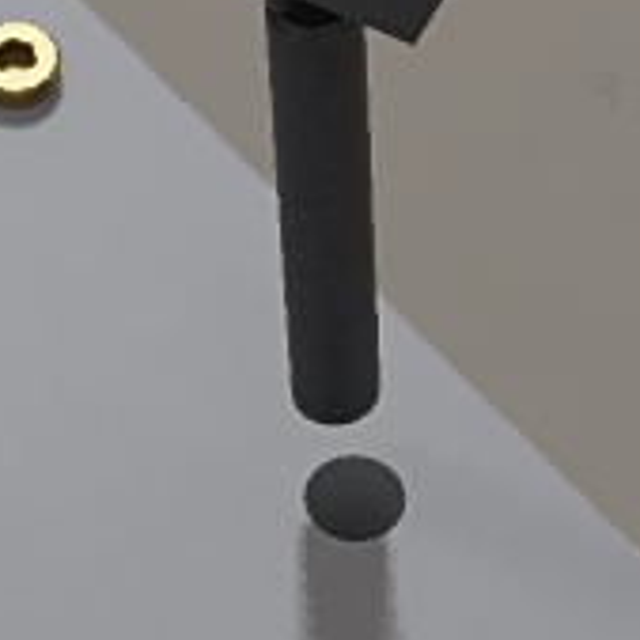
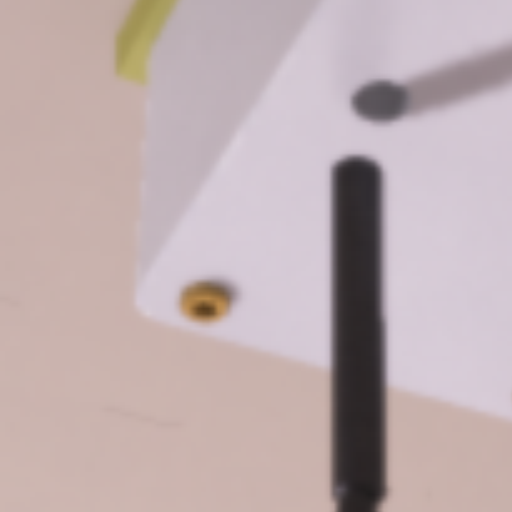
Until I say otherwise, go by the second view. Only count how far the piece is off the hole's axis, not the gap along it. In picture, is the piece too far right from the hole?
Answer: No
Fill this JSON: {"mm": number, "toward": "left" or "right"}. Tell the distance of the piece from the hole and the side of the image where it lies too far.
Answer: {"mm": 2.0, "toward": "left"}
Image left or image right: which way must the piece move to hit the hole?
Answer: Image right
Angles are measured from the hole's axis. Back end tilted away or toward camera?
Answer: away
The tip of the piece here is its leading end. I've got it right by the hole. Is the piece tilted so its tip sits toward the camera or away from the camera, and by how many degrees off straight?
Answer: Tip toward the camera, 5°
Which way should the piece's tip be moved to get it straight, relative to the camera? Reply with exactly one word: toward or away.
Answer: away
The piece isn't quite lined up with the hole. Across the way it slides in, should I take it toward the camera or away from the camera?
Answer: toward
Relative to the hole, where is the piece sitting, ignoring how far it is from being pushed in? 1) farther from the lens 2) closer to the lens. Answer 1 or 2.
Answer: 1
